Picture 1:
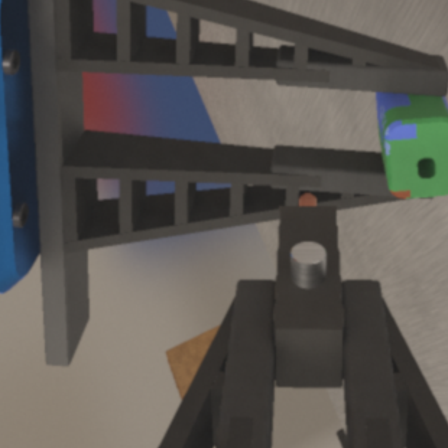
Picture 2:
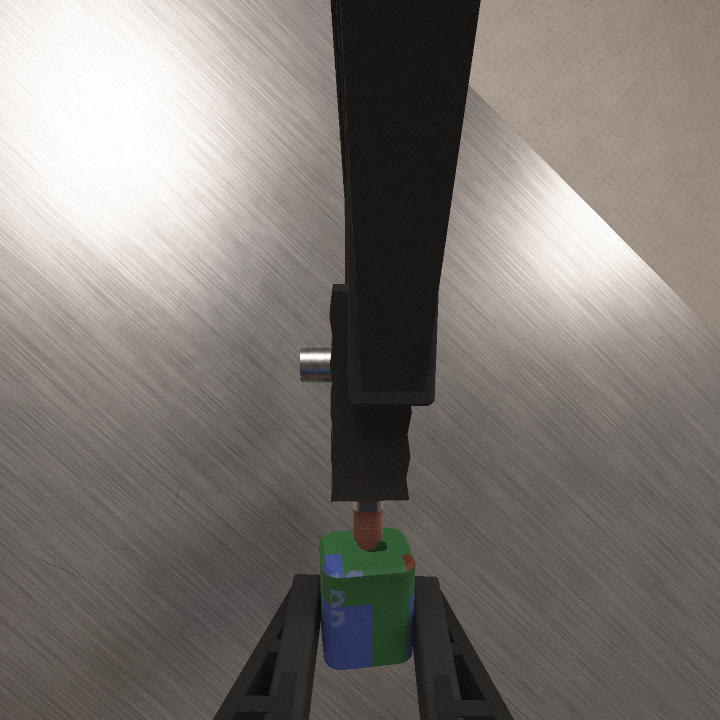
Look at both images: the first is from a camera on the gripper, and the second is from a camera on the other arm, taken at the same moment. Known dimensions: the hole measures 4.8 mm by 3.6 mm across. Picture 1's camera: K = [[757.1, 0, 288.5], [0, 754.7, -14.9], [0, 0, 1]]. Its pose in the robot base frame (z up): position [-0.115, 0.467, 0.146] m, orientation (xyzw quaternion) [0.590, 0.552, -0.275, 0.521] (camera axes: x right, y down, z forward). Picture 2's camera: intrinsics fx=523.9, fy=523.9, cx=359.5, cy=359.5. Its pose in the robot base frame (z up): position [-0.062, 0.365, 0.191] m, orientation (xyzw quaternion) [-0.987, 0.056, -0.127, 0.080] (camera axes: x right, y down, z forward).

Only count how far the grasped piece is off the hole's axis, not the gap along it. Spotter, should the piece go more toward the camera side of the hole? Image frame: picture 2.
No
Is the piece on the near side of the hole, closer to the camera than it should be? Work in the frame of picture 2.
Yes
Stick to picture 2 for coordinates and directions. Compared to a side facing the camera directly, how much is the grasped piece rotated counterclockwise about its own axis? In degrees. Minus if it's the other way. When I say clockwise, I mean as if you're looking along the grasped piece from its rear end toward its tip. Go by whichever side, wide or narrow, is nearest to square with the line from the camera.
4
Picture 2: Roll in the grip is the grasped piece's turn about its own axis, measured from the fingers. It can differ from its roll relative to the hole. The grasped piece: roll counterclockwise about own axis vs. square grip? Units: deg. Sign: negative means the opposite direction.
0
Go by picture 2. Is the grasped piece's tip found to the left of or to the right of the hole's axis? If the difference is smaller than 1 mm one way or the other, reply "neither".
Left
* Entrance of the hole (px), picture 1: (426, 168)
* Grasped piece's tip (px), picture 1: (307, 199)
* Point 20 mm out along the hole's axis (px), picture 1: (443, 227)
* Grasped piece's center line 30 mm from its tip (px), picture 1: (308, 317)
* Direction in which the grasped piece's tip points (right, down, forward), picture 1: [0.02, -0.29, 0.96]
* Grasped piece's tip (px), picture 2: (367, 546)
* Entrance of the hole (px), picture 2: (375, 546)
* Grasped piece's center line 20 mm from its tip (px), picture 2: (368, 417)
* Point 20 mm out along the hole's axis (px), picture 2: (376, 452)
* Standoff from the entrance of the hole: 16.0 mm
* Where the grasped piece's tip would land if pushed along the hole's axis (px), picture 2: (366, 638)
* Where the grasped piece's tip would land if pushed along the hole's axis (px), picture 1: (307, 154)
